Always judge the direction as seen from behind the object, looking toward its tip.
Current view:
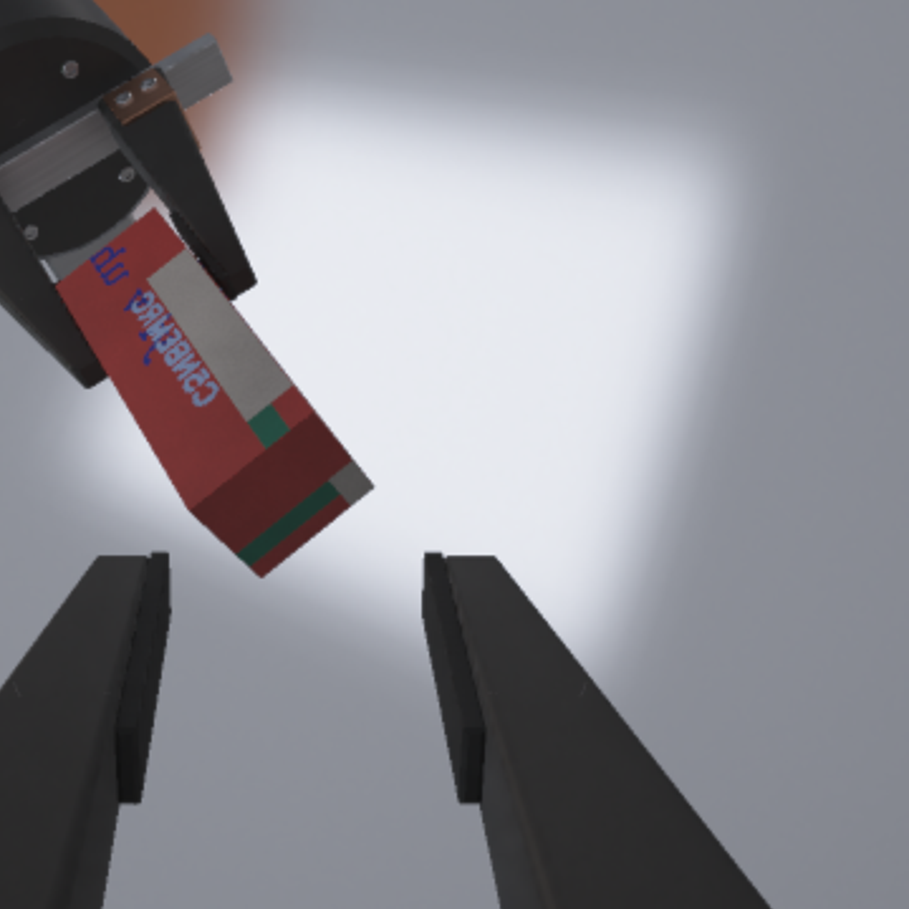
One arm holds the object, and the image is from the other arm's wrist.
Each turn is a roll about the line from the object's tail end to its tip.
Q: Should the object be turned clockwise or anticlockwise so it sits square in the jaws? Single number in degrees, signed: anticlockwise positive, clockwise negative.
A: 9
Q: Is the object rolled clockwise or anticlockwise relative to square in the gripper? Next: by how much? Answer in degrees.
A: Clockwise, 9°
